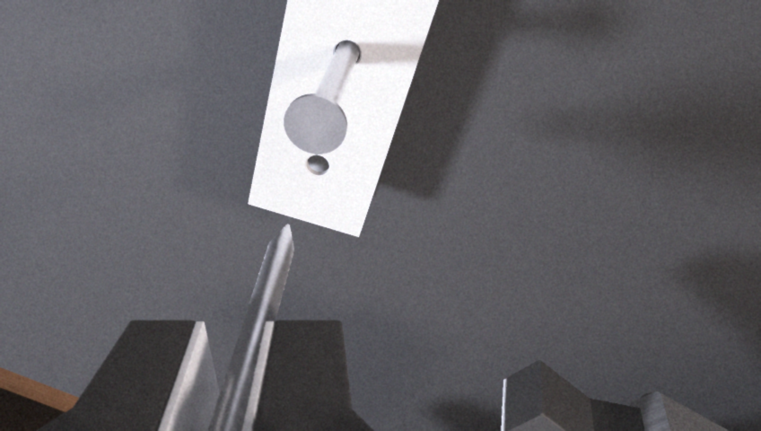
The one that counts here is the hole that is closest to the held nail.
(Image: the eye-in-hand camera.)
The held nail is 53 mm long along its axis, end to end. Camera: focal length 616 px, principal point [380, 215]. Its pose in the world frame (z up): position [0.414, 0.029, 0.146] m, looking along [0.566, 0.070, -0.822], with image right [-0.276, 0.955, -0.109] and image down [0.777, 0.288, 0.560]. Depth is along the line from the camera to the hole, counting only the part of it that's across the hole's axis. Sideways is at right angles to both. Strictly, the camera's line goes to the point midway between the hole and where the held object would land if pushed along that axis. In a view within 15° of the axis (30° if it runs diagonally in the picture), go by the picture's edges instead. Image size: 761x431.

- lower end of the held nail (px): [287, 225]
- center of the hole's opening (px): [317, 166]
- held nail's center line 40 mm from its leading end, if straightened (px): [221, 388]
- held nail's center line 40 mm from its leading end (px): [239, 389]
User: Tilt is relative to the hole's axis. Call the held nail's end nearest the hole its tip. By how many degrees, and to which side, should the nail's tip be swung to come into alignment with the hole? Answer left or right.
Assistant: 3.3 degrees, right
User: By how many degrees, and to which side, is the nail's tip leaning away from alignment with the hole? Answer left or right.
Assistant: 3.3 degrees, left
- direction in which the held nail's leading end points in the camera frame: [0.05, -0.56, 0.83]
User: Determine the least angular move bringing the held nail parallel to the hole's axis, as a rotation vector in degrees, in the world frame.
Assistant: [3, 1, 0]
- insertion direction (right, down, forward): [0.11, -0.56, 0.82]
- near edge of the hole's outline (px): [321, 156]
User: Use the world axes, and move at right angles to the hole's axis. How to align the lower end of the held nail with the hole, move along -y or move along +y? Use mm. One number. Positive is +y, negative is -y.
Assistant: +0.8
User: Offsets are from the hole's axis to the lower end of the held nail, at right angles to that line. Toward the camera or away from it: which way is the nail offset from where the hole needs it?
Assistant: Toward
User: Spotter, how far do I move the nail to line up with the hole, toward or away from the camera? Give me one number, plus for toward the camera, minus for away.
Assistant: -3.8 mm
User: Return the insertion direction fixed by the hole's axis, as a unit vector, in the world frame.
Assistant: [0.00, 0.00, -1.00]
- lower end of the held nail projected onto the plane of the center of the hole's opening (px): [317, 151]
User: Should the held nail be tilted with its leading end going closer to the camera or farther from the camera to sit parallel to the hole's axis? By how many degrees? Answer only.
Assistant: closer, 1.5°
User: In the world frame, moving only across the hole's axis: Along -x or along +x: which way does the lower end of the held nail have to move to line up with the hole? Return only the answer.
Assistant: +x
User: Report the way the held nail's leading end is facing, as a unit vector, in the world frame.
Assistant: [0.02, -0.06, -1.00]
